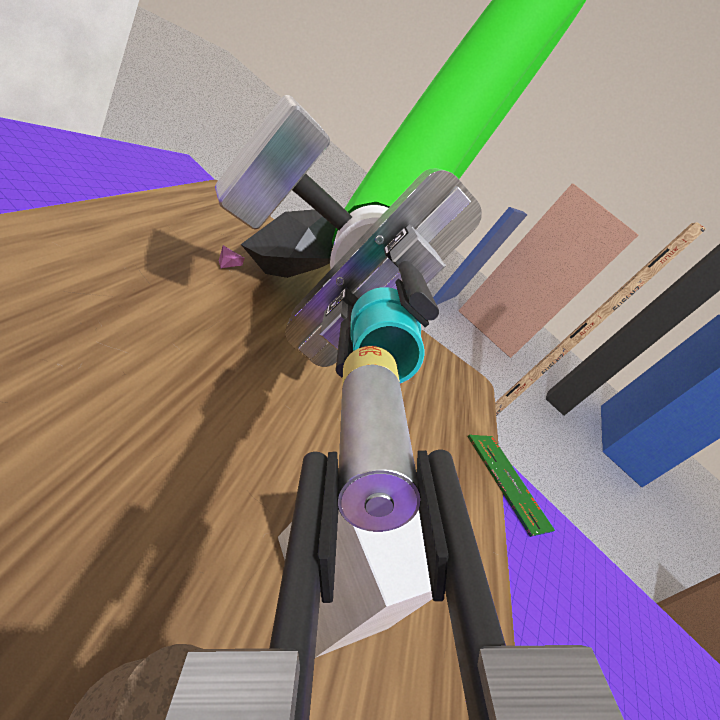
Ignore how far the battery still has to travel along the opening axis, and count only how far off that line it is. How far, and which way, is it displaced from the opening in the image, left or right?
7.7 mm left

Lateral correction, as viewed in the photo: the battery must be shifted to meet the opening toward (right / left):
Right

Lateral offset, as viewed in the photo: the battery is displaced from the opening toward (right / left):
Left

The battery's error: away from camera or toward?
Away from the camera.
